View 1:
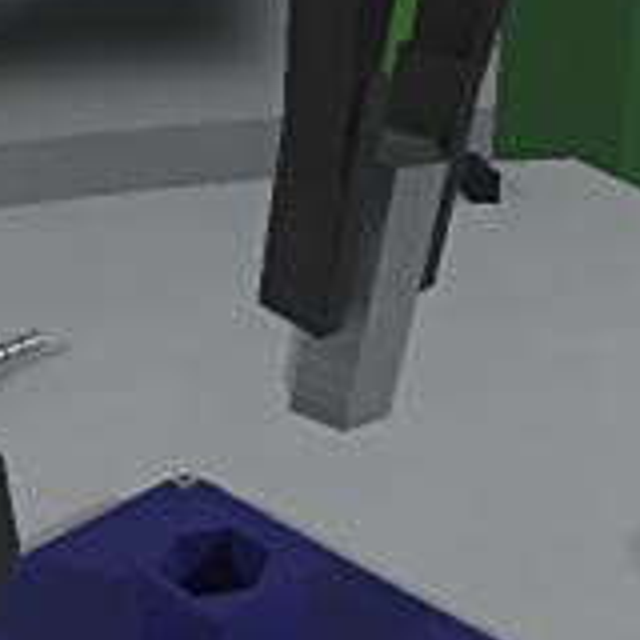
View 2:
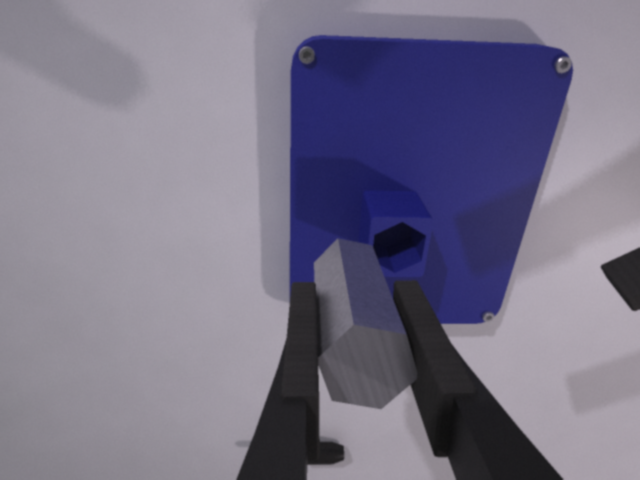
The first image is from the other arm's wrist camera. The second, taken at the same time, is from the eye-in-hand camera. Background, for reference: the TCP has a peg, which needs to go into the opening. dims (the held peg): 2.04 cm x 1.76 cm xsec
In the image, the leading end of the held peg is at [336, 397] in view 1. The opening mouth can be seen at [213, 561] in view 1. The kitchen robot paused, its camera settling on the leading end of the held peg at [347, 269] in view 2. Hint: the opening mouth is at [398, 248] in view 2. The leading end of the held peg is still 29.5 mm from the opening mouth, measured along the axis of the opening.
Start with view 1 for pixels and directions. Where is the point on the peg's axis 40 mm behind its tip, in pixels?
[376, 188]
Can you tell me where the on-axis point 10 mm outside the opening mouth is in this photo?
[210, 517]
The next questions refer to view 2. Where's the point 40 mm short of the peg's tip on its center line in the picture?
[363, 346]
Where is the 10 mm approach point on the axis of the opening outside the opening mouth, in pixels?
[404, 262]
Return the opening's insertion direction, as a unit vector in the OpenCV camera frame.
[-0.04, -0.49, 0.87]
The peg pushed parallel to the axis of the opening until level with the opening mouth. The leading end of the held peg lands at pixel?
[339, 223]
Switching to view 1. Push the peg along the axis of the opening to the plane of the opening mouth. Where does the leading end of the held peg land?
[333, 530]
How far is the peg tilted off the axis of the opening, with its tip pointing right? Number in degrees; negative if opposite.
-7.8
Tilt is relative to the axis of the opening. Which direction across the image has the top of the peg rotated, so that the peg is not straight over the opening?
Right
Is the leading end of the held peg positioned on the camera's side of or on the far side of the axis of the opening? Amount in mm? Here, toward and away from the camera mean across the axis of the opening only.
far side, 9 mm
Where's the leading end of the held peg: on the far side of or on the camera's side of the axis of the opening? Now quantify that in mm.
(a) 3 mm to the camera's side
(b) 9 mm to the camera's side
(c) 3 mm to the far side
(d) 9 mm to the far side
d
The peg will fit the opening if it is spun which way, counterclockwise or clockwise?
clockwise
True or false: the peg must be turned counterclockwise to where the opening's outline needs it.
False
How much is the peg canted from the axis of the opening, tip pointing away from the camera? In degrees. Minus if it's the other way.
6.1
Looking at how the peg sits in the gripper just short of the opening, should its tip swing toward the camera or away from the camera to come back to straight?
Its tip should swing 6.1° toward the camera.
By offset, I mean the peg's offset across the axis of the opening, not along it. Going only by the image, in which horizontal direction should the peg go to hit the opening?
Leftward
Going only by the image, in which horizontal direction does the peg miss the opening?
Rightward
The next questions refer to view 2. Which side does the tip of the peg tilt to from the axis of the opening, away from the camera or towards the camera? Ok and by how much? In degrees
away, 9.7°
